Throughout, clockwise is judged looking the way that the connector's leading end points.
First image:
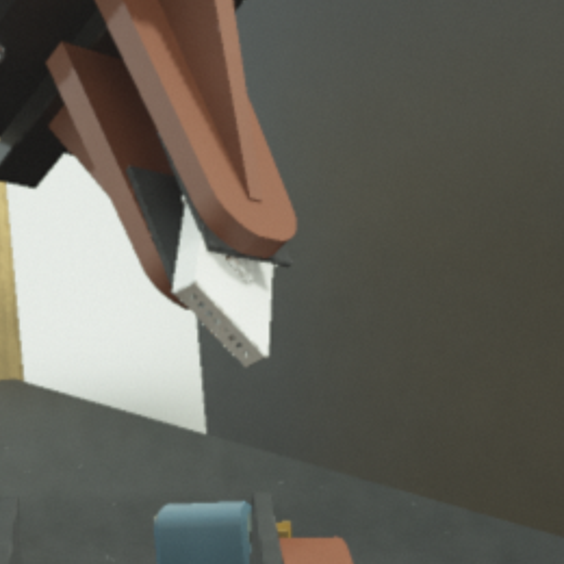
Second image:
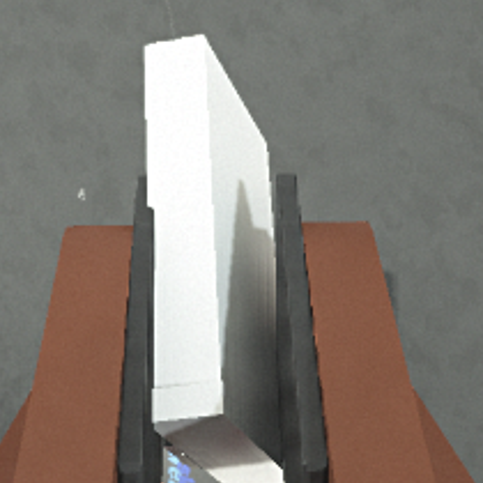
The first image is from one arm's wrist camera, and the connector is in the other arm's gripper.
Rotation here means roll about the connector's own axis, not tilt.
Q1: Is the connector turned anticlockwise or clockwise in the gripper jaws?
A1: anticlockwise
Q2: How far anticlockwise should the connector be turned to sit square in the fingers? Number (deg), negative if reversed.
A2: -15
